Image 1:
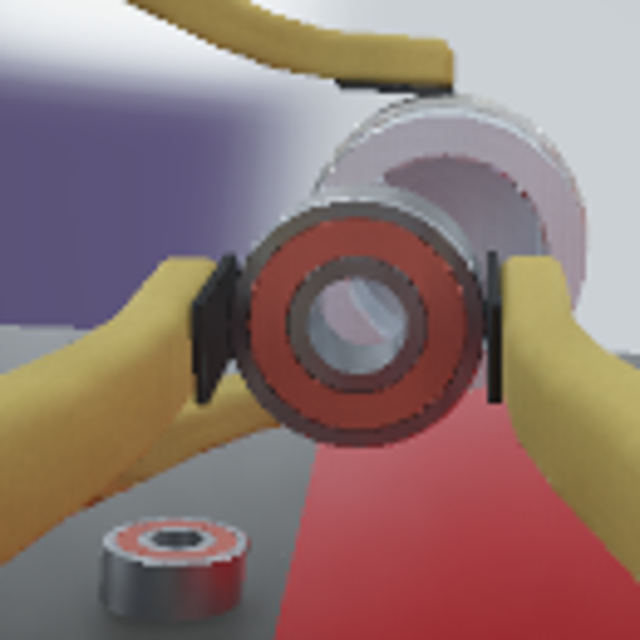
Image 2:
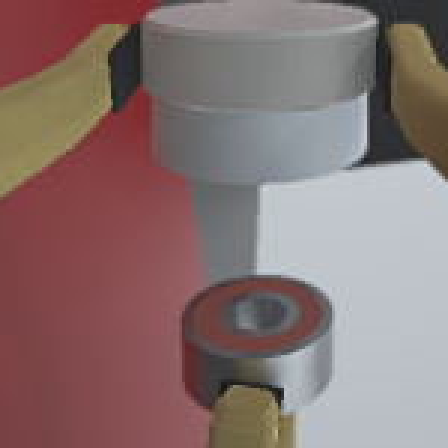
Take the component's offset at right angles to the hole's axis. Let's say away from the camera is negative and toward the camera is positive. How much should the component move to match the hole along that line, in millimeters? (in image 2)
-8.2 mm
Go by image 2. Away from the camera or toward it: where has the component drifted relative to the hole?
Toward it
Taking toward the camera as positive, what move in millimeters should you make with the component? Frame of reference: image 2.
-8.2 mm
